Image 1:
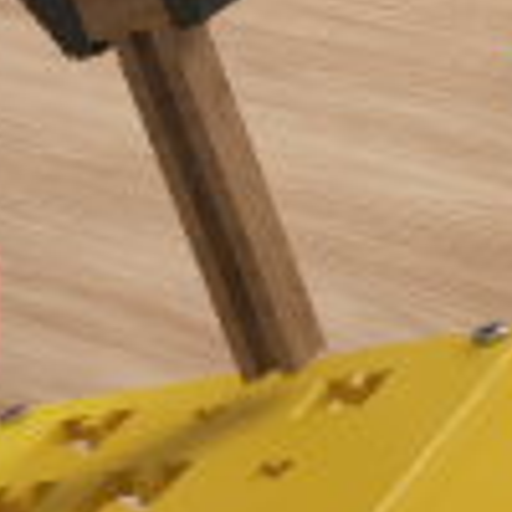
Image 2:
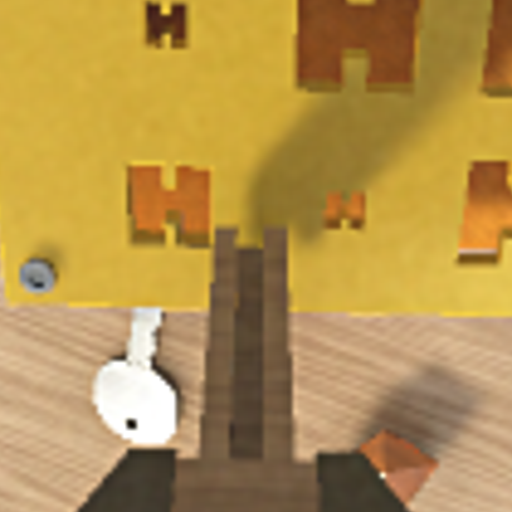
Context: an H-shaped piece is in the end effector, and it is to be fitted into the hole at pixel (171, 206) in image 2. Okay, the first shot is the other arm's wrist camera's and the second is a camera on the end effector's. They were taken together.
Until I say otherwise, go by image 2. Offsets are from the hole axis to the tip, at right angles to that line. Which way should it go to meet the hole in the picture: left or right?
Left
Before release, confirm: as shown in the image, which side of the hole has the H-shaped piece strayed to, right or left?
Right
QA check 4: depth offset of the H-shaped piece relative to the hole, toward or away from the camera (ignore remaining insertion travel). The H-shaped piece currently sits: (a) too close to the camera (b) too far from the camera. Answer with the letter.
b
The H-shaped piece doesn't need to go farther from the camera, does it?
No, it doesn't.
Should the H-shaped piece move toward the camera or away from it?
toward
